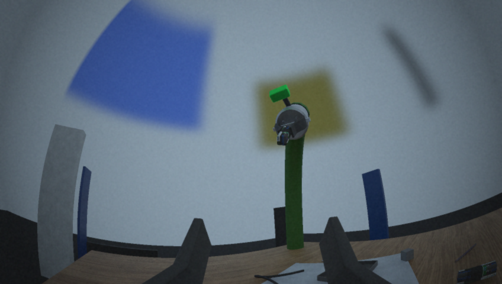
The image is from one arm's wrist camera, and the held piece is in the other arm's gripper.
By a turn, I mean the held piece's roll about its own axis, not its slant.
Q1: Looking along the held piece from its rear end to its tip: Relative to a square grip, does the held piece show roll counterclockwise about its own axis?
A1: Yes
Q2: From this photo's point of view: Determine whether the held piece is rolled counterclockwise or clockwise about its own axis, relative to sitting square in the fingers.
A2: Clockwise
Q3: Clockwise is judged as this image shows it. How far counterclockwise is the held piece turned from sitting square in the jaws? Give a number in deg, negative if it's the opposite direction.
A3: -18
